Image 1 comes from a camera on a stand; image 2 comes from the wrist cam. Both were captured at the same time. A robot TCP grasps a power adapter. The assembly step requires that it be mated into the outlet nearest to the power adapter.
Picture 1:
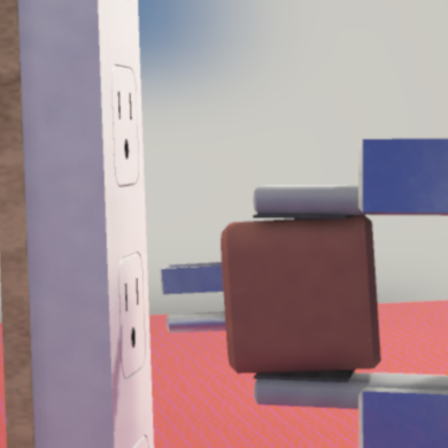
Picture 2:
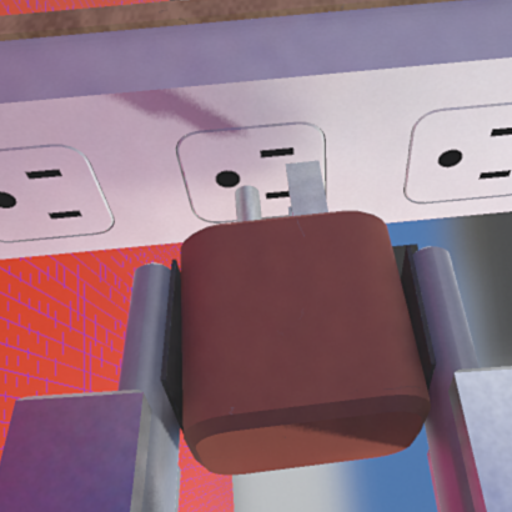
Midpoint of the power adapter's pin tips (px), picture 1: (166,299)
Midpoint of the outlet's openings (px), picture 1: (132,314)
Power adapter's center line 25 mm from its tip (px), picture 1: (267,295)
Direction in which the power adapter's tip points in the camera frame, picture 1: [-0.98, 0.06, 0.19]
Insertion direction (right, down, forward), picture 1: [-0.97, 0.03, 0.24]
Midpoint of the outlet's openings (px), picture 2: (255,176)
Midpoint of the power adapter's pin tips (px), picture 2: (276,188)
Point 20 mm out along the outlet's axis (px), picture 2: (259,250)
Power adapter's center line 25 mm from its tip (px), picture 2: (290,297)
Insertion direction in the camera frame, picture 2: [-0.09, -0.80, 0.59]
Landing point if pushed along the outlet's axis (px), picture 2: (273,152)
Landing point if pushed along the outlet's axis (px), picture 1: (126,300)

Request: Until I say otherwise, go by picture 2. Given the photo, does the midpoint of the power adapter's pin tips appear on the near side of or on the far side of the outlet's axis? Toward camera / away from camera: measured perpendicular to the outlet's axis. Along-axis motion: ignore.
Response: Near side

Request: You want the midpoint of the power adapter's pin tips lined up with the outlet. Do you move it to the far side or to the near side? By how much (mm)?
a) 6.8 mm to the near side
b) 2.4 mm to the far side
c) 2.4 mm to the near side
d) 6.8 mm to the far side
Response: d

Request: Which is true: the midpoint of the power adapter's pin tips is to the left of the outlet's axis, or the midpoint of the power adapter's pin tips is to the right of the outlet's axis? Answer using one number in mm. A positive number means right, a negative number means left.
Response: +4.2

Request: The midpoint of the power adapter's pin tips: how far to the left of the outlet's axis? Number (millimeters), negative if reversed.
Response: -4.2

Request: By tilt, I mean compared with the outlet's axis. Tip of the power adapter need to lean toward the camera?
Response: No
